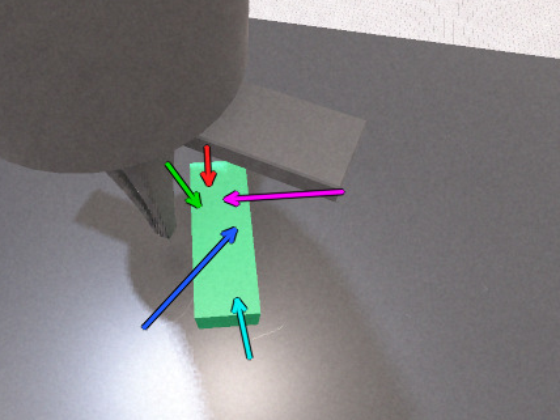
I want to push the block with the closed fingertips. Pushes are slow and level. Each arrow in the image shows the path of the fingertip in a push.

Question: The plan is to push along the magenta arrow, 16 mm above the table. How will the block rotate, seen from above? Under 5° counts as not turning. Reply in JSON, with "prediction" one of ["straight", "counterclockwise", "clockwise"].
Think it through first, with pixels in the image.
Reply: The push goes from (342, 191) to (226, 199).
In the image, it goes mostly left.
The center of mass is at (222, 240). Projected to the push's height, it's at (222, 235).
The push's line passes above the center of mass.
Pushing left, above the center of mass, turns it counterclockwise.
Answer: {"prediction": "counterclockwise"}
